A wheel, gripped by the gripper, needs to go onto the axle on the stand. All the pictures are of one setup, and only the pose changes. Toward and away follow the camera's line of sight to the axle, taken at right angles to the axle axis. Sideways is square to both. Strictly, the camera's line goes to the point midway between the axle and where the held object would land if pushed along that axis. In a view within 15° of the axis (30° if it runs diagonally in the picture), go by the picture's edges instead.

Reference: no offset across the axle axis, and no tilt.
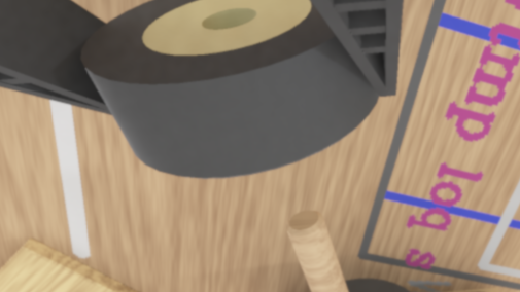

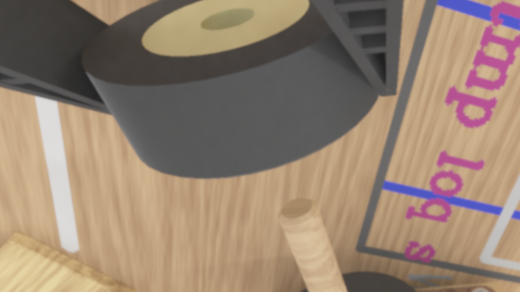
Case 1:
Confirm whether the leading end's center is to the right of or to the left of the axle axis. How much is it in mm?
1 mm right
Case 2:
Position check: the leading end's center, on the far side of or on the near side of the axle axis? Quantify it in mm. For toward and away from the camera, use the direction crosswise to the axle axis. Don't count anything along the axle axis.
2 mm to the far side
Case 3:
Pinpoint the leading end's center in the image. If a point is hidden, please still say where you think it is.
(263, 106)
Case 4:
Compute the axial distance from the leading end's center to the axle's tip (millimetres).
23

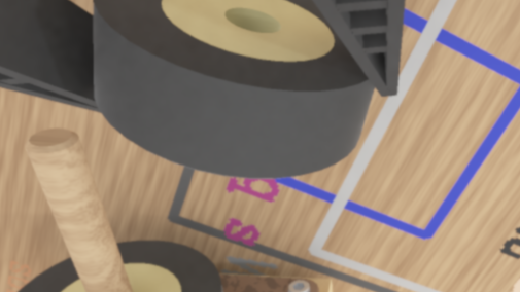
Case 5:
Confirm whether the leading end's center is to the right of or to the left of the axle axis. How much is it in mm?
31 mm right
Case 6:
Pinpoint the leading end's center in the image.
(240, 105)
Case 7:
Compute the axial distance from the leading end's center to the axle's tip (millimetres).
8

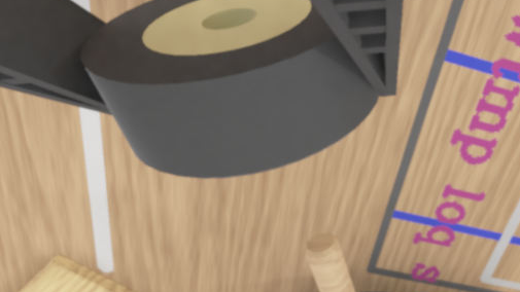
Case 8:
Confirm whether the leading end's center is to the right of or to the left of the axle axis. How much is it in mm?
2 mm left
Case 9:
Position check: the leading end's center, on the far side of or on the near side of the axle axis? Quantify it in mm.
3 mm to the near side
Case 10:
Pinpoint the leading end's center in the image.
(262, 106)
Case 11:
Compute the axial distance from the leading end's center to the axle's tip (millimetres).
40

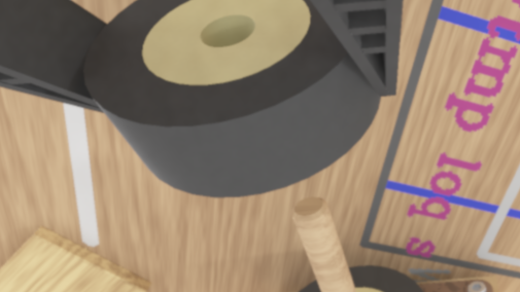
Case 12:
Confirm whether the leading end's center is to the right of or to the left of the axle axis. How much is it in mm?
2 mm left
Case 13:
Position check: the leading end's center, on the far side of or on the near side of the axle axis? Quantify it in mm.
4 mm to the near side
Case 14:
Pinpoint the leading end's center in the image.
(264, 106)
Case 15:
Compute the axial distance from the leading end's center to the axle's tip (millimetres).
29

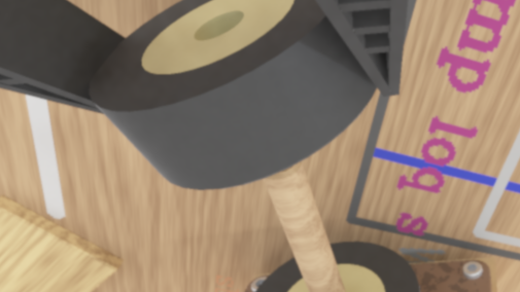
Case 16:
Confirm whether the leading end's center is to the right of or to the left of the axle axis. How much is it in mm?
2 mm right
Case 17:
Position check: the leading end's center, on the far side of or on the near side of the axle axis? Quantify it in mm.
1 mm to the near side
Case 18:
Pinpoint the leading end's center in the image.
(272, 105)
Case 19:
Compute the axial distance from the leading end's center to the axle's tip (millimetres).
14

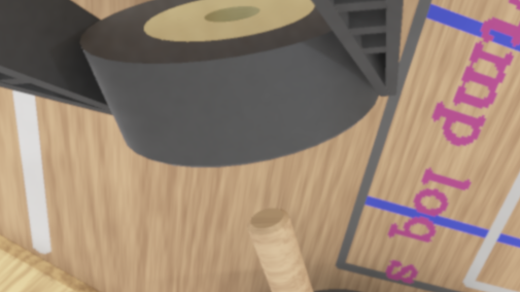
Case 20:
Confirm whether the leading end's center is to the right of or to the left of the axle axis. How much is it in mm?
5 mm right
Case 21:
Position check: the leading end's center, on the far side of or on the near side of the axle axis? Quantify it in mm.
4 mm to the far side
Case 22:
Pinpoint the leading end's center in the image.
(259, 106)
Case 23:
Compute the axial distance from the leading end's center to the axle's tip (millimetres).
22
